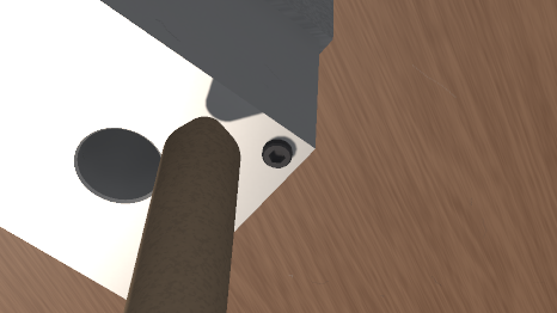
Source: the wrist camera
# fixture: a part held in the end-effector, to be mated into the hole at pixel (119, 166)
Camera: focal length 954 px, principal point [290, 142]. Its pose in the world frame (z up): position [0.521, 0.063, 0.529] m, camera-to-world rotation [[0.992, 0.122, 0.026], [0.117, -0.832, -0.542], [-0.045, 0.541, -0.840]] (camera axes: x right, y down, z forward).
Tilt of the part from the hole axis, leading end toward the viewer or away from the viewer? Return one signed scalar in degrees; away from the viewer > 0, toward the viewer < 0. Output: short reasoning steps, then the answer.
Leading end at [205, 134]
50 mm back along its center line: [179, 292]
If it were straight, that would be at [165, 311]
The difference has a component of 20.7 px toward the viewer
At about 4.96 px/mm, that's 20.7 / 4.96 = 4.2 mm
Its back end leans asin(4.2 / 50) = 5° that way, so its leading end points away from the viewer
Final answer: 5
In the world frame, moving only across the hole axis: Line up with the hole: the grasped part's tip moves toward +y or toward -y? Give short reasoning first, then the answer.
Move to the right ≈ -14.7 mm, along [0.98, -0.19, 0.00]
Move away from the viewer ≈ 17.5 mm, along [-0.19, -0.98, 0.00]
y: -14.7 × -0.19 + 17.5 × -0.98 = -14.4 mm
Final answer: -y
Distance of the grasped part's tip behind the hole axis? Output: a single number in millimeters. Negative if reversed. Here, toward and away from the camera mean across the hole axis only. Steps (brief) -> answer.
Leading end at [205, 134], hole at [119, 166]
Gap along the axis ≈ 6.1 mm
Pushed straight in, it lands at [208, 118]
Its miss has a component of 70.6 px toward the viewer
Scale that way ≈ 4.04 px/mm
Offset = 70.6 / 4.04 = 17.5 mm
Final answer: -17.5
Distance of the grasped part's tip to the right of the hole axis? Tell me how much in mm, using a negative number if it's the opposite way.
14.7
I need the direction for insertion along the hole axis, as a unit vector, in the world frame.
[0.00, 0.00, -1.00]
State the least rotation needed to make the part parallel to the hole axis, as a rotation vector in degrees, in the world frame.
[4, -2, 0]
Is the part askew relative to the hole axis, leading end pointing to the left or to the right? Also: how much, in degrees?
left, 1°
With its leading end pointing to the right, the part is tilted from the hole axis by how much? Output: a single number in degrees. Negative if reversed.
-1
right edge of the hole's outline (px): [161, 178]
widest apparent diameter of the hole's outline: 87 px
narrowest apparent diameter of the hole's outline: 69 px
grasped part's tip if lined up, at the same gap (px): [113, 183]
